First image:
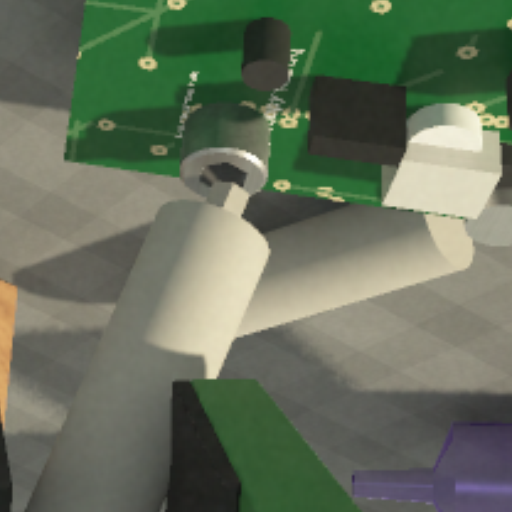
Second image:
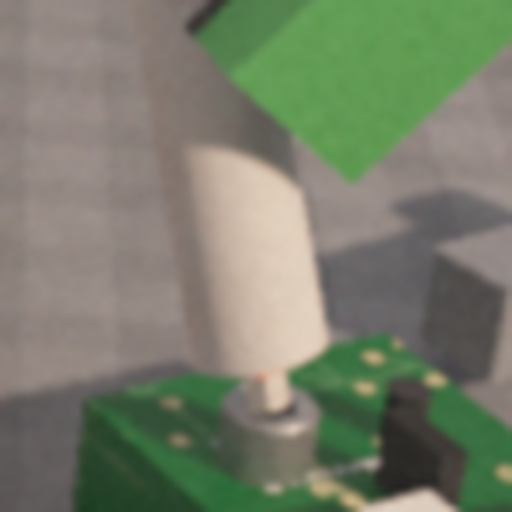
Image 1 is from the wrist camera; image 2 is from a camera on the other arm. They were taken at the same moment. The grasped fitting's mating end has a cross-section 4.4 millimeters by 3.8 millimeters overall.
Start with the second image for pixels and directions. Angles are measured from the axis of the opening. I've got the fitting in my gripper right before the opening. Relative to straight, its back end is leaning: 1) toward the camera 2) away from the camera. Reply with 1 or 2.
2

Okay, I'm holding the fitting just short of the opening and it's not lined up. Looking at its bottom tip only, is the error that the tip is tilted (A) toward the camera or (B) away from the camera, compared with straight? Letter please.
A

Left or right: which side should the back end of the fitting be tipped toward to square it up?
Right

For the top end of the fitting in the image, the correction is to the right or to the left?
right

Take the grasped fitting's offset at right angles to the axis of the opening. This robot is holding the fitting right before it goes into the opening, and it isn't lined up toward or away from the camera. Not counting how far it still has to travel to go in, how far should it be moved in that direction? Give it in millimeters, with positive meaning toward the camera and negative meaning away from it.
-1.6 mm

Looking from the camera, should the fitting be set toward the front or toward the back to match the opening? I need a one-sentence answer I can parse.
It should be set toward the back.

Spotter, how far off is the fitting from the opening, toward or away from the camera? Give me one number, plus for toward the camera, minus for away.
+1.6 mm
